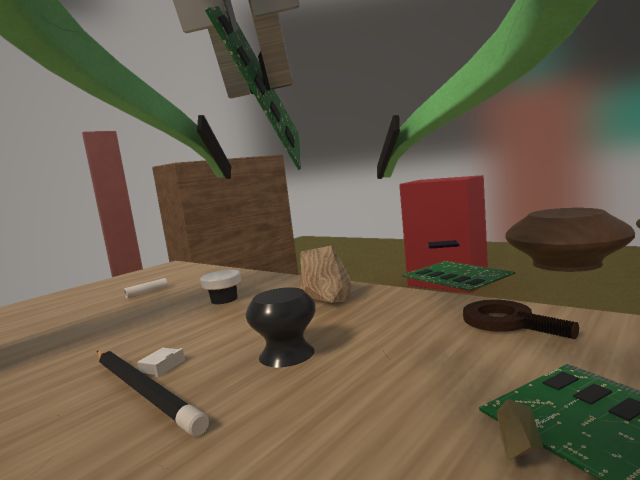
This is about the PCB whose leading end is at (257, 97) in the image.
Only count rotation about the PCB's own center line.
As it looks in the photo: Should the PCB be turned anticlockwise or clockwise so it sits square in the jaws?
Clockwise
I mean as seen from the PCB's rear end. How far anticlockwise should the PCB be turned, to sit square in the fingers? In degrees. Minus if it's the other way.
16
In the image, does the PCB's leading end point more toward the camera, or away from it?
Toward
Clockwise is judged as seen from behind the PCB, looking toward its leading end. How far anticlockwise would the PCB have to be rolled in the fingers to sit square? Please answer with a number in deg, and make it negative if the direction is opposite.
16
